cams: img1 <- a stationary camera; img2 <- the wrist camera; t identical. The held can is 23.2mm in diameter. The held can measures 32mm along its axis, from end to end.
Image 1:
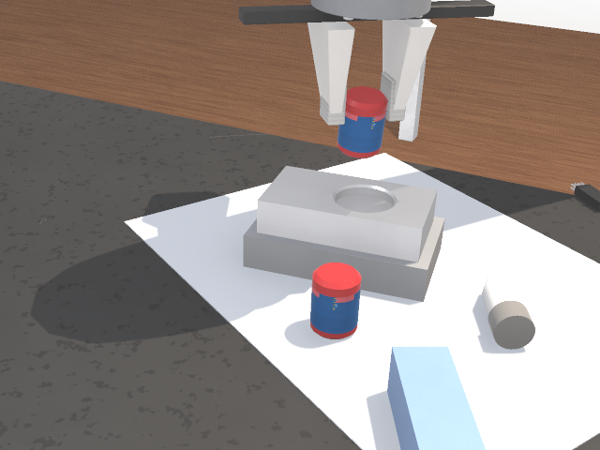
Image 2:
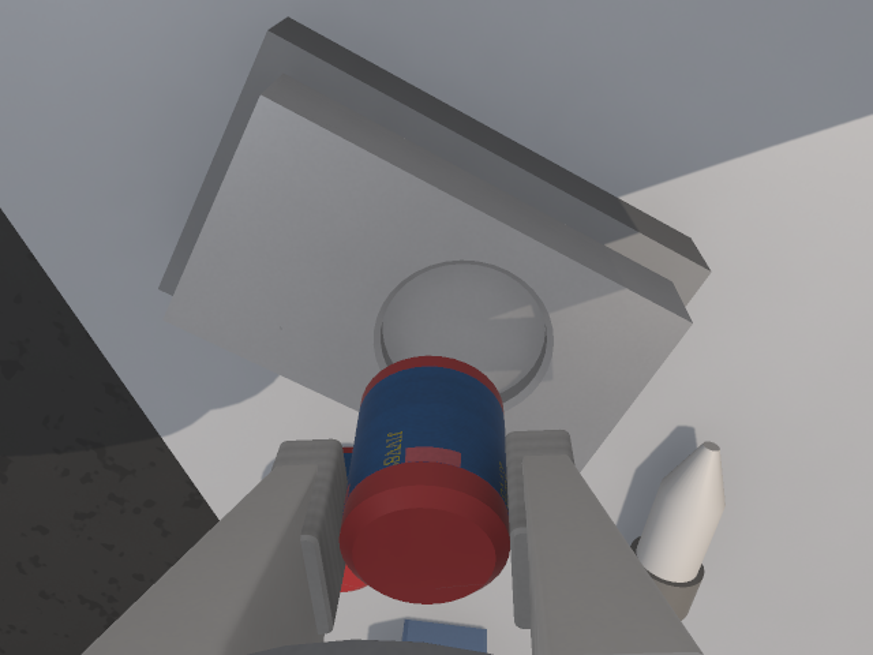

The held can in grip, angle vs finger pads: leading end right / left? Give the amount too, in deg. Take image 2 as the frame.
0°
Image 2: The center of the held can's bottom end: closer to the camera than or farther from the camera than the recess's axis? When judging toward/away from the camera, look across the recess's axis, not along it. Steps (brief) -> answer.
Image 2: leading end at [432, 405], recess at [463, 343]
Image 1: leading end at [358, 149], recess at [364, 198]
Let g be the gap along the axis, d the offset away from image 2's camera, and s the offset to the right in image 2
s ≈ -4.8 mm
In image 2 it looks 10.2 mm out along the axis: 0.47 g + 0.88 d + 0.03 s = 10.2
In image 1 it looks 25.4 mm out along the axis: 0.9 g - 0.42 d + 0.11 s = 25.4
Solving: g = 27.5 mm, d = -2.9 mm
So: closer
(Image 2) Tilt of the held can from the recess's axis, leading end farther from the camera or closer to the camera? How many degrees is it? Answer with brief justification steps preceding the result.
If it were straight, the held can would be seen about 32° from end-on
It's seen about 40° from end-on
Its tail end leans 40 - 32 = 8° farther from the camera, so its leading end points closer to the camera
So: closer, 8°
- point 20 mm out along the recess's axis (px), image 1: [367, 164]
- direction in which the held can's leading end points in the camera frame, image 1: [-0.07, 0.81, 0.59]
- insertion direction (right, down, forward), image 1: [-0.03, 0.88, 0.47]
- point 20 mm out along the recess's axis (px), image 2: [461, 397]
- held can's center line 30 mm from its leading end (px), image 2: [424, 548]
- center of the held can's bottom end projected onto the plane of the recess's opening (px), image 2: [439, 329]
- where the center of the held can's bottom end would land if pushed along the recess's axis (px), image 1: [354, 196]
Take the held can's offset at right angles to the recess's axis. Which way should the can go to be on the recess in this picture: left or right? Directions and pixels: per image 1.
right
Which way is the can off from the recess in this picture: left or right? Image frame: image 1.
left
